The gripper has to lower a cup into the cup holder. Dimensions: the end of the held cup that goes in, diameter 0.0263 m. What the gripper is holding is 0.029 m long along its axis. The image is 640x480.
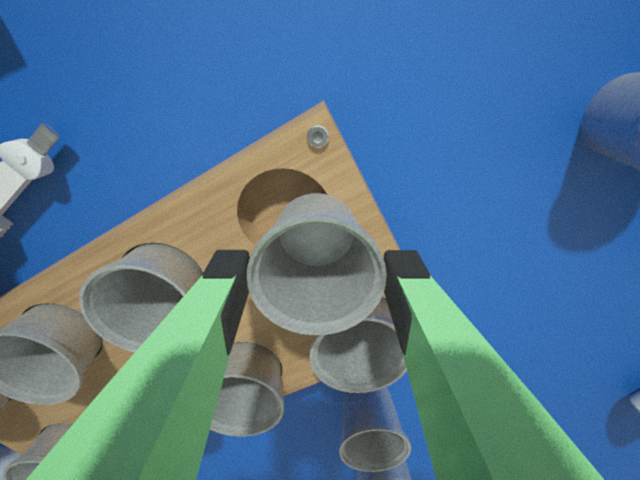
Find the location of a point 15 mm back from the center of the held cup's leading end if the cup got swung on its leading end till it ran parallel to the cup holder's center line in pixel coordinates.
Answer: [316, 255]

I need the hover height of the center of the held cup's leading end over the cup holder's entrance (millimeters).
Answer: 0.4

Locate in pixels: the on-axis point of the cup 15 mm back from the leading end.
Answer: [316, 254]

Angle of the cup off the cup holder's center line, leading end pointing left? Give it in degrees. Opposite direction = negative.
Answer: 0

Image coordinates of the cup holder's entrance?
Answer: [284, 215]

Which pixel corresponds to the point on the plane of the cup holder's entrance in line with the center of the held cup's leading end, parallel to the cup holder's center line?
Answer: [316, 231]

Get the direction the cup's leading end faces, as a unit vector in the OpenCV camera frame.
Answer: [-0.01, -0.44, 0.90]

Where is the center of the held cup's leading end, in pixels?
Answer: [316, 232]

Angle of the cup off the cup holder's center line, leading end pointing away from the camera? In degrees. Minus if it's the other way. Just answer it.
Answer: 1

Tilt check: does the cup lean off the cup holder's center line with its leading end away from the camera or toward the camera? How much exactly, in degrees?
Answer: 1° away

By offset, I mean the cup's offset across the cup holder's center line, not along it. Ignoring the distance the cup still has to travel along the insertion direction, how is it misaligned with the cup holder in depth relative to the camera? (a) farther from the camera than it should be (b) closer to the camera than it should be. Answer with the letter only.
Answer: a

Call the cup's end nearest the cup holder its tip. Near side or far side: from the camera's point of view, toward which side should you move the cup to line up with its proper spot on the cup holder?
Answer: Near side

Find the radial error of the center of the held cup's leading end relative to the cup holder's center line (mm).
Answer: 11.6
